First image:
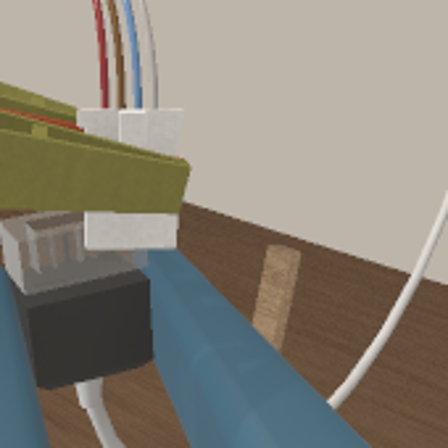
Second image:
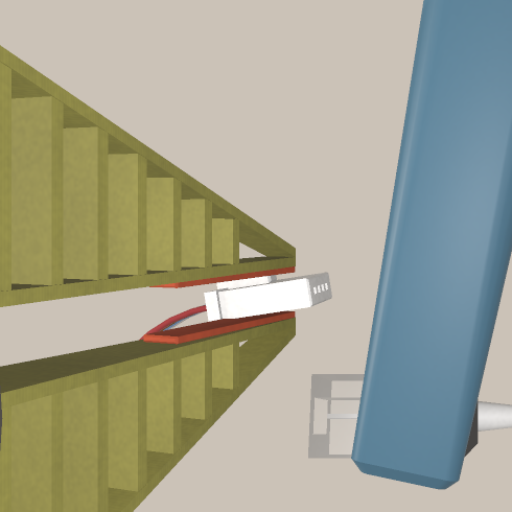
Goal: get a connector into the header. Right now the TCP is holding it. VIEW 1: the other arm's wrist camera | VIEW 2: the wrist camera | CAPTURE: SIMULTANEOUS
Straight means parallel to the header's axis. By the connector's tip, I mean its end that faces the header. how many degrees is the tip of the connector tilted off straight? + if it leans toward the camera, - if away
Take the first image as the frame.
+9°
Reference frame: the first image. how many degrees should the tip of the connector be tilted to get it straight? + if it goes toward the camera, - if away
-9°
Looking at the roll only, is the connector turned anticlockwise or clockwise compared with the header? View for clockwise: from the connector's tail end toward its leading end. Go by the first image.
Clockwise
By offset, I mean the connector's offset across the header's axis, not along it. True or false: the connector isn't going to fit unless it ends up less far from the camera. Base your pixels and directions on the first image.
False
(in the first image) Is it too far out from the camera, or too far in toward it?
Too far in toward the camera, 18.7 mm.
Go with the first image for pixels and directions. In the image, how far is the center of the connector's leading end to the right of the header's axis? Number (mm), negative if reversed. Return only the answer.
7.4
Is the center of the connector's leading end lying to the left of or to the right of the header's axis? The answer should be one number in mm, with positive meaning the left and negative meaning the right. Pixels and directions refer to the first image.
-7.4
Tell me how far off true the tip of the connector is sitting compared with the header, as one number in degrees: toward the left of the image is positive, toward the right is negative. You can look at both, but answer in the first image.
7°
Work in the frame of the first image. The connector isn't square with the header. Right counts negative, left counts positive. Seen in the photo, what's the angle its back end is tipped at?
-7°
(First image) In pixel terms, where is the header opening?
[69, 218]
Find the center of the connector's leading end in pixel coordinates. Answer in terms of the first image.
[129, 247]
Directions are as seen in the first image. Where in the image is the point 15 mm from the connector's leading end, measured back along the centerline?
[130, 123]
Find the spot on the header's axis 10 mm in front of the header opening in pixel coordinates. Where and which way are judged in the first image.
[60, 150]
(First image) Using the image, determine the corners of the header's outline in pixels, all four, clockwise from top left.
[25, 221], [102, 205], [114, 213], [34, 231]
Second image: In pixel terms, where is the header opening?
[320, 416]
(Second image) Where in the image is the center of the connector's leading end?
[320, 288]
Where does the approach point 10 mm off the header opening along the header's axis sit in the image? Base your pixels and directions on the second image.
[255, 416]
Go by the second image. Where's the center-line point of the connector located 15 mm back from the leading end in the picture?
[233, 302]
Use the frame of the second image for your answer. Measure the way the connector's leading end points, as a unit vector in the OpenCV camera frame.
[0.98, -0.16, -0.13]
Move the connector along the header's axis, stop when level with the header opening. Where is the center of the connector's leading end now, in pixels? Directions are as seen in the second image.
[327, 288]
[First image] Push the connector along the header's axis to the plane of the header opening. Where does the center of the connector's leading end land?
[130, 255]
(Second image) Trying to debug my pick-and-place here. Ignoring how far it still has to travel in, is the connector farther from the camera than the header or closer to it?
Farther
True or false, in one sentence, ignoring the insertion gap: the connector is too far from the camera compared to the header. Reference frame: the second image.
True, it is too far from the camera.
